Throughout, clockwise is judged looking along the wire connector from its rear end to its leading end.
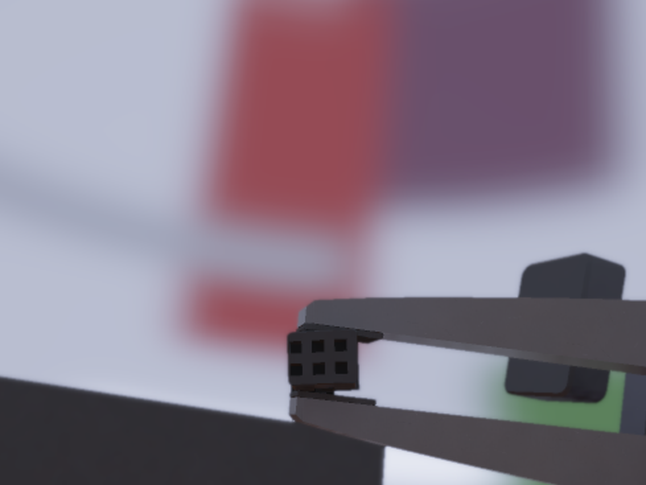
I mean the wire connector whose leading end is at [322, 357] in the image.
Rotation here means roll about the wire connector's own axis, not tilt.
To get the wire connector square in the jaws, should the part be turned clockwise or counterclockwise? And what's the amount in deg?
counterclockwise, 8°
